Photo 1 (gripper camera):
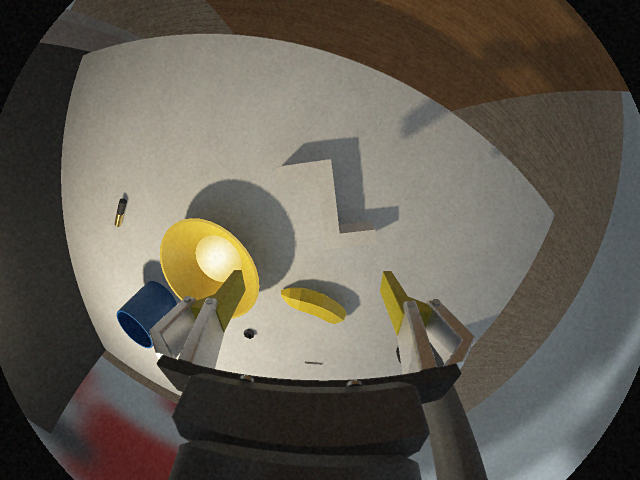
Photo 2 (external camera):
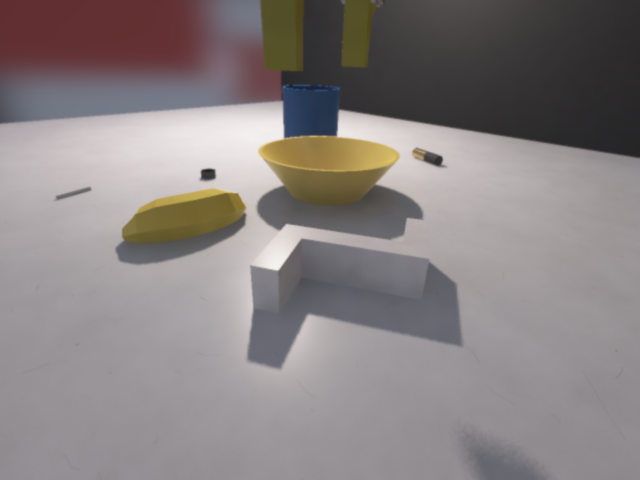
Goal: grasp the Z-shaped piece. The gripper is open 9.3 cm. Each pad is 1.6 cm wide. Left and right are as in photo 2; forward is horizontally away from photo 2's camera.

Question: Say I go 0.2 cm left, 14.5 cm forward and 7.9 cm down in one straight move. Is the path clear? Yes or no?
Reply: Yes
